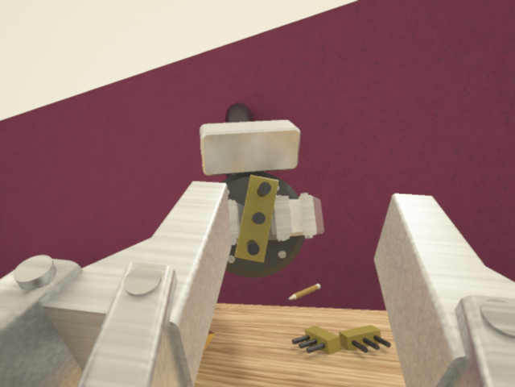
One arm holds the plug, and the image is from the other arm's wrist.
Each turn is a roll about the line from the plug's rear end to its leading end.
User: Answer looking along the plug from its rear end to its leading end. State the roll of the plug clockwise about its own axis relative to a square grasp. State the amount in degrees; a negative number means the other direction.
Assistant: -16
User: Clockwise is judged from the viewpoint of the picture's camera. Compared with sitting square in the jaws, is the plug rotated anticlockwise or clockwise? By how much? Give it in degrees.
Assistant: clockwise, 16 degrees
